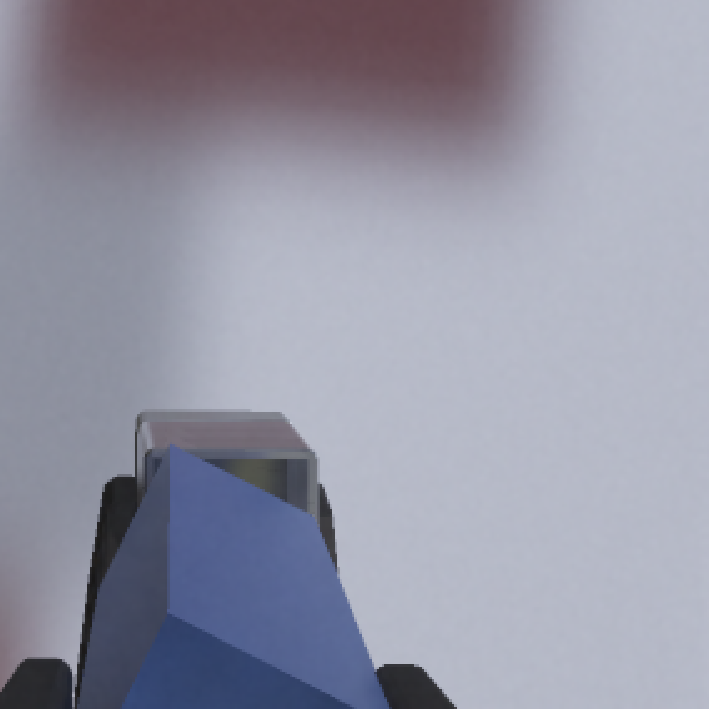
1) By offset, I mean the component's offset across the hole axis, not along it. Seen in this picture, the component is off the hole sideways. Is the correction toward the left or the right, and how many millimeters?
Toward the right, 4.8 mm
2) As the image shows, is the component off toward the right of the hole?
No
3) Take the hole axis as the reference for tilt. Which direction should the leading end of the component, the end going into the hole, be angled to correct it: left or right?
left
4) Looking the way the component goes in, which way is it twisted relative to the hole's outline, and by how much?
Clockwise, 25.7°
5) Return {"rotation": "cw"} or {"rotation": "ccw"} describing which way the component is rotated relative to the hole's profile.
{"rotation": "cw"}
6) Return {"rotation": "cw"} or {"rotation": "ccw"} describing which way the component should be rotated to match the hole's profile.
{"rotation": "ccw"}
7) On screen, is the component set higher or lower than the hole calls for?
higher
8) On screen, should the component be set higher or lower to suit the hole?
lower
